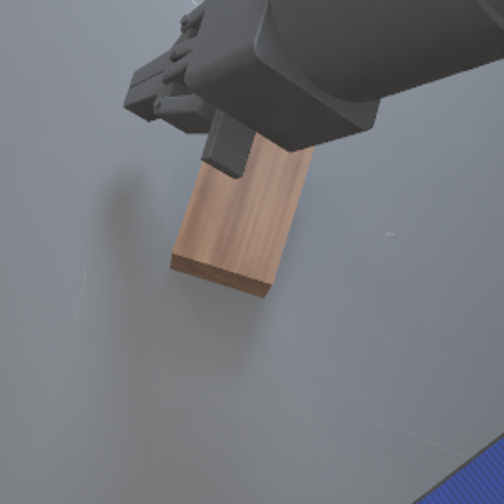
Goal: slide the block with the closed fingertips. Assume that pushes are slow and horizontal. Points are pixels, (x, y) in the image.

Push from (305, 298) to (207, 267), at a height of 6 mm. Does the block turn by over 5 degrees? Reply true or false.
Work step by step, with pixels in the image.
In the image, it goes mostly left.
The center of mass is at (241, 206). Projected to the push's height, it's at (240, 211).
The push's line passes below the center of mass.
Pushing left, below the center of mass, turns it clockwise.
Answer: true
